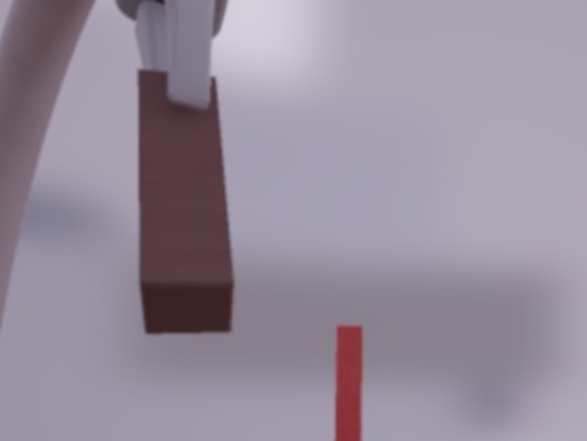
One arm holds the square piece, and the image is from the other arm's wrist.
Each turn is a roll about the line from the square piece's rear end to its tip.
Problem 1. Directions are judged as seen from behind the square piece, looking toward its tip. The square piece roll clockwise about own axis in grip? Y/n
yes
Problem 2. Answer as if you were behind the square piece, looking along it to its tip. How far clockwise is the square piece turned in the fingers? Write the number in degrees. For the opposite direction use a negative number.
11
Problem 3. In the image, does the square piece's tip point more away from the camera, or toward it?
toward
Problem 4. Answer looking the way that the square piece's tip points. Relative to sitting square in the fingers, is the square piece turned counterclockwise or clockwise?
clockwise
